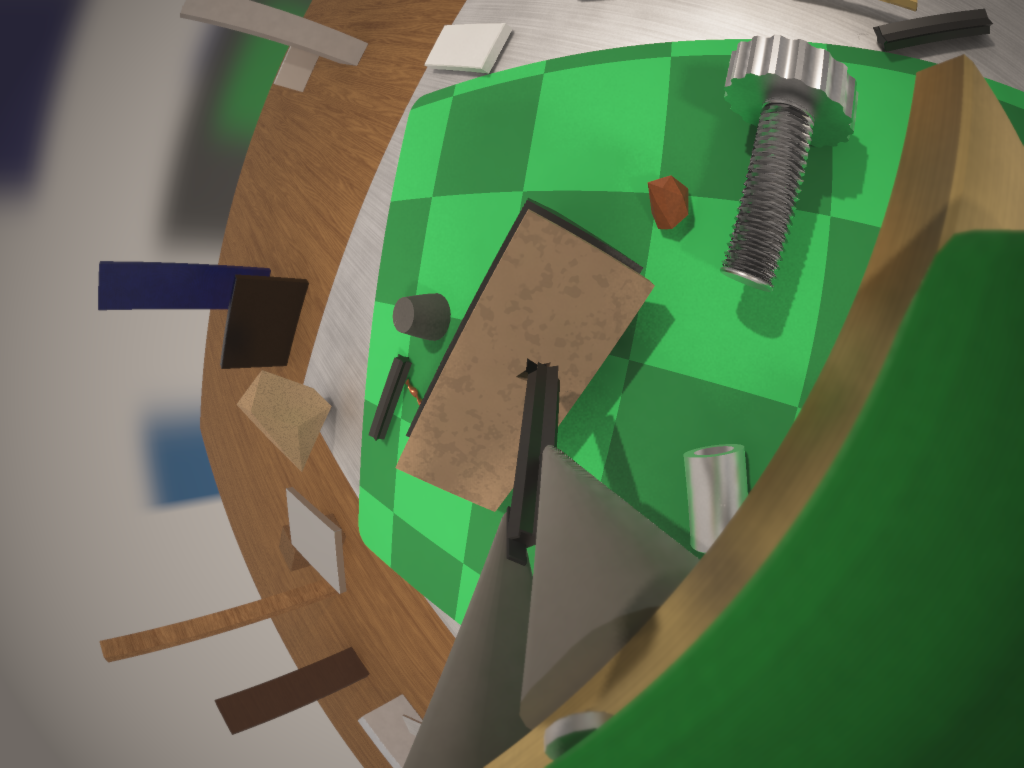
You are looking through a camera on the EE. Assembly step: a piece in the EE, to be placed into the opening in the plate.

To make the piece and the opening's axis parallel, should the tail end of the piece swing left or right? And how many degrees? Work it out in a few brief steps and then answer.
Leading end at [545, 373]
50 mm back along its center line: [530, 534]
If it were straight, that would be at [549, 493]
The difference has a component of 19.7 px left
At about 5.09 px/mm, that's 19.7 / 5.09 = 3.9 mm
Its tail end leans asin(3.9 / 50) = 4° that way, so its leading end points right
Answer: Right, 4 deg

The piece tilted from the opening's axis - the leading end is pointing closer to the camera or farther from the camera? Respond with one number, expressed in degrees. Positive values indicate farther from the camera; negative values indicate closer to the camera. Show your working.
If it were straight, the piece would be seen about 26° from end-on
It's seen about 42° from end-on
Its tail end leans 42 - 26 = 16° farther from the camera, so its leading end points closer to the camera
Answer: -16

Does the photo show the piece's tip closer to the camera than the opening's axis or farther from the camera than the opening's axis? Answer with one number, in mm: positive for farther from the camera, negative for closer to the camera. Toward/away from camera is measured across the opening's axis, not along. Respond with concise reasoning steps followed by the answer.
Leading end at [545, 373], opening at [535, 374]
Gap along the axis ≈ 8.4 mm
Pushed straight in, it lands at [544, 360]
Its miss has a component of 13.9 px closer to the camera
Scale that way ≈ 2.96 px/mm
Offset = 13.9 / 2.96 = 4.7 mm
Answer: -4.7

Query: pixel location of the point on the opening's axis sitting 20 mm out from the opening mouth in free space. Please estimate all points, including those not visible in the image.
[535, 408]

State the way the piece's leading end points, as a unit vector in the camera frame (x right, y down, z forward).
[0.12, -0.70, 0.71]
